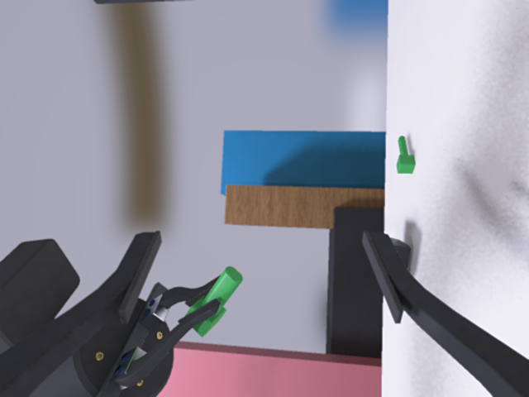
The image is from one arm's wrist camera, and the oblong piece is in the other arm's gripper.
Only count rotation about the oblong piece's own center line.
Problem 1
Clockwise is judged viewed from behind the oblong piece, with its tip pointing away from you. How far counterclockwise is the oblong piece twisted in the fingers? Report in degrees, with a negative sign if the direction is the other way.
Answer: 24
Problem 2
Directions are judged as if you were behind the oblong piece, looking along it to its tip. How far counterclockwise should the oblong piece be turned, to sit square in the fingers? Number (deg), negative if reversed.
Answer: -24
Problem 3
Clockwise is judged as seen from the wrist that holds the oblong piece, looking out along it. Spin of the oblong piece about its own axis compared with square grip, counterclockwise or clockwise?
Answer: counterclockwise
